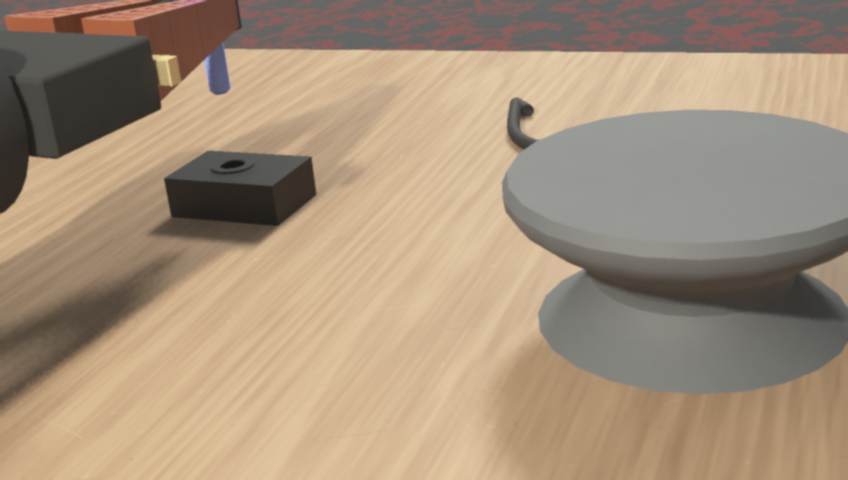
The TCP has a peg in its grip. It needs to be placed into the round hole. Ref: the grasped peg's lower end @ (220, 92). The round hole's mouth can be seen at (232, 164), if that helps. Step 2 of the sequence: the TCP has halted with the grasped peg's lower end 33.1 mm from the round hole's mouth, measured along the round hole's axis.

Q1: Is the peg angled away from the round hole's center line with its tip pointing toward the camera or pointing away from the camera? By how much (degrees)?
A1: 0°
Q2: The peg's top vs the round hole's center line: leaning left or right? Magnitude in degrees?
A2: 0°
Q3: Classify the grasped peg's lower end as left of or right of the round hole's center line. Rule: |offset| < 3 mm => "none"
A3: none
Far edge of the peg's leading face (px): (220, 90)
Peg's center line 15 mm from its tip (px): (215, 59)
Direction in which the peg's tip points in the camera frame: [0.09, 0.91, 0.41]
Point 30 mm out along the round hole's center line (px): (221, 99)
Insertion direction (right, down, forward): [0.09, 0.91, 0.40]
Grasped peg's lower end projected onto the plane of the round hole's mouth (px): (232, 164)
